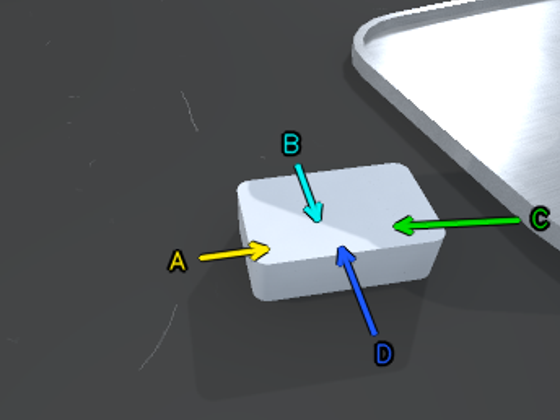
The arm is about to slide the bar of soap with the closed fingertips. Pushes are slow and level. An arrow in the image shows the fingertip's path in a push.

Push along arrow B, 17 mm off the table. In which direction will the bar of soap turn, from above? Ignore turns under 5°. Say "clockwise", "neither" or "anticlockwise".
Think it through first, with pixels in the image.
The push goes from (297, 166) to (317, 219).
In the image, it goes mostly down.
The center of mass is at (333, 228). Projected to the push's height, it's at (334, 222).
The push's line passes left of the center of mass.
Pushing down, left of the center of mass, turns it counterclockwise.
Answer: anticlockwise
